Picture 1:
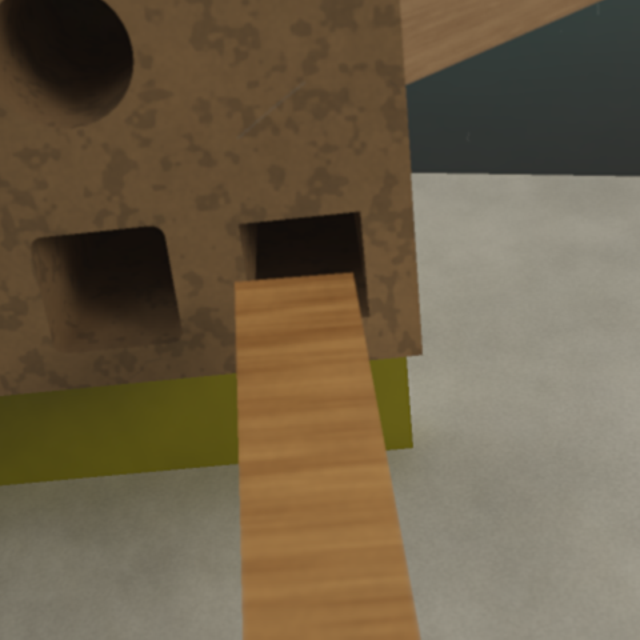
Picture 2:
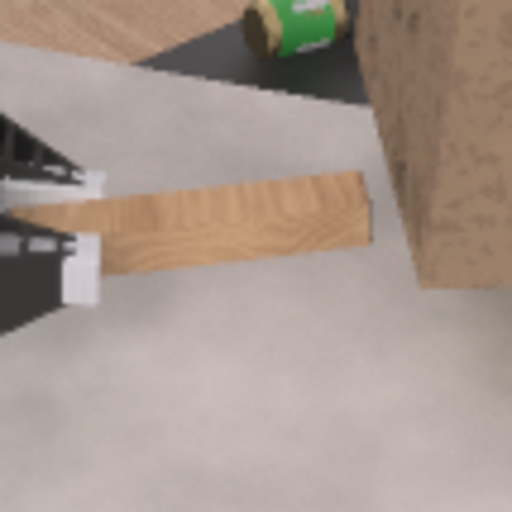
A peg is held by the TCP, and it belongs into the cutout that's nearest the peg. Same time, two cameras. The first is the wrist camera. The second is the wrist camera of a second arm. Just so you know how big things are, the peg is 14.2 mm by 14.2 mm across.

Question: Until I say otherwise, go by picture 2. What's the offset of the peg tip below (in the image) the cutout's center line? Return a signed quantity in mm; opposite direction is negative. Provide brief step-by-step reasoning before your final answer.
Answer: Tip at (367, 207), cutout at (416, 209)
Gap along the axis ≈ 12.8 mm
Pushed straight in, it lands at (415, 206)
Its miss has a component of 3.5 px toward the top of the picture
Scale that way ≈ 3.79 px/mm
Offset = 3.5 / 3.79 = 0.9 mm
Answer: -0.9
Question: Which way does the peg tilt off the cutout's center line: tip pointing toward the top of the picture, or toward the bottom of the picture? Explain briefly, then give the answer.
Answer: Tip at (367, 207)
50 mm back along its center line: (174, 229)
If it were straight, that would be at (172, 207)
The difference has a component of 22.9 px toward the bottom of the picture
At about 3.89 px/mm, that's 22.9 / 3.89 = 5.9 mm
Its rear end leans asin(5.9 / 50) = 7° that way, so its tip points toward the top of the picture
Answer: Up
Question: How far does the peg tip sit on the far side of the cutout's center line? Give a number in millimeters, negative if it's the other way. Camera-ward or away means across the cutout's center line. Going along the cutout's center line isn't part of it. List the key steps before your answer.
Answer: Picture 2: tip at (367, 207), cutout at (416, 209)
Picture 1: tip at (296, 320), cutout at (305, 271)
Let g be the gap along the axis, d the offset away from picture 2's camera, and s the offset downward in picture 2
s ≈ -0.9 mm
In picture 2 it looks 12.8 mm out along the axis: 0.98 g + 0.2 d = 12.8
In picture 1 it looks -1.4 mm across the axis (right is positive): -0.77 d + 0.64 s = -1.4
Solving: g = 12.8 mm, d = 1.1 mm
Answer: +1.1
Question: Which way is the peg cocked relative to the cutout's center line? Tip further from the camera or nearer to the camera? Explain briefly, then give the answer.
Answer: If it were straight, the peg would be seen about 81° from end-on
It's seen about 84° from end-on
Its rear end leans 84 - 81 = 3° further from the camera, so its tip points nearer to the camera
Answer: Nearer
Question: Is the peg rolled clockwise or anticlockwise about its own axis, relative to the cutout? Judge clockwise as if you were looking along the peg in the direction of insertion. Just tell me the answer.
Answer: Clockwise
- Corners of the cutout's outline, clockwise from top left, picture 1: (238, 223), (360, 211), (369, 317), (253, 328)
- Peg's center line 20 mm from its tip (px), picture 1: (307, 432)
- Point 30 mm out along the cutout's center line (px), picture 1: (312, 399)
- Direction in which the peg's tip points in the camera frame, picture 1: [-0.04, -0.54, 0.84]
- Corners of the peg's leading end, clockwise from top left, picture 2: (362, 173), (370, 203), (372, 240), (363, 210)
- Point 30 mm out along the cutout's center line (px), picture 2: (301, 211)
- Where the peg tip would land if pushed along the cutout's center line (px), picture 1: (294, 271)
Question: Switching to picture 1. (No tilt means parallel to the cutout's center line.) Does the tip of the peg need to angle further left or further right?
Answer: Further right
